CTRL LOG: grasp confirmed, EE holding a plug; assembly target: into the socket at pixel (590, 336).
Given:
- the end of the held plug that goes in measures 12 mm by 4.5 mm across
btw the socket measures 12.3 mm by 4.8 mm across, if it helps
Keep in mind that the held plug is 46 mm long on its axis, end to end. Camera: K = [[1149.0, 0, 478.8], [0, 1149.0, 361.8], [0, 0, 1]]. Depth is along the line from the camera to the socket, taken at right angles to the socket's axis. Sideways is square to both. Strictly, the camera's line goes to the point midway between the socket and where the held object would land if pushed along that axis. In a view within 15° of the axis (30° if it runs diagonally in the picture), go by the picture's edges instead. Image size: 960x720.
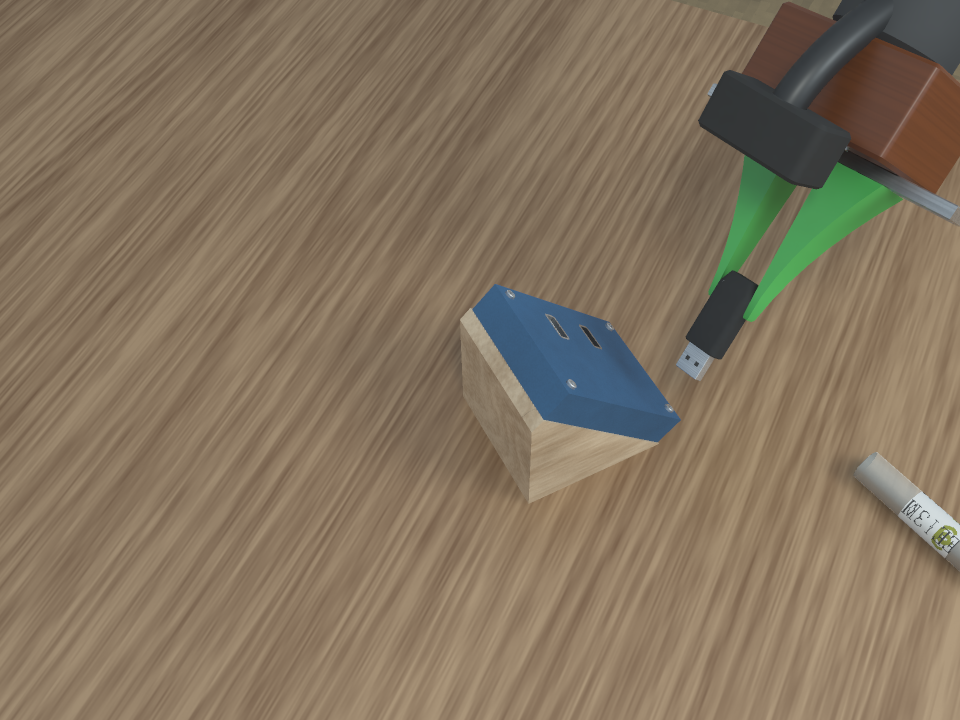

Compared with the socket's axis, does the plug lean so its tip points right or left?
Right

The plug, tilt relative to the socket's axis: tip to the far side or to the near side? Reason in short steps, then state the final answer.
If it were straight, the plug would be seen about 74° from end-on
It's seen about 80° from end-on
Its tail end leans 80 - 74 = 6° to the far side, so its tip points to the near side
Final answer: Near side

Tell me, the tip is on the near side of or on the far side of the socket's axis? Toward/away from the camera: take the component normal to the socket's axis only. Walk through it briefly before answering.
Tip at (687, 373), socket at (590, 336)
Gap along the axis ≈ 23.6 mm
Pushed straight in, it lands at (649, 410)
Its miss has a component of 11.0 px to the near side
Scale that way ≈ 0.72 px/mm
Offset = 11.0 / 0.72 = 15.3 mm
Final answer: Near side

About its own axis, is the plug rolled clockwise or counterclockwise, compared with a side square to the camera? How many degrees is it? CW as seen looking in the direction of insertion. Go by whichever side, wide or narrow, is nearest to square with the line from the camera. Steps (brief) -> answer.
Across its tip, its midline runs from (678, 365) to (697, 380)
Square to the camera, that would run from (675, 365) to (700, 380)
So it's rolled about 31° clockwise
Final answer: Clockwise, 31°

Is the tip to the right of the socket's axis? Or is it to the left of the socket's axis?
Right

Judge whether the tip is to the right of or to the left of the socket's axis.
Right

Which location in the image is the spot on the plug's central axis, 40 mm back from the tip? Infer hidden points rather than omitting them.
(738, 291)

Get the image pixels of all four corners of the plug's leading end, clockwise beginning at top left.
(675, 364), (680, 366), (700, 381), (695, 379)

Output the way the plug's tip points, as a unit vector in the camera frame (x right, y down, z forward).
[-0.47, 0.84, 0.25]

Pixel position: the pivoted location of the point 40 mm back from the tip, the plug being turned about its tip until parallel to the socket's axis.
(756, 306)

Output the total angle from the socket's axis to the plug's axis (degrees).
15°
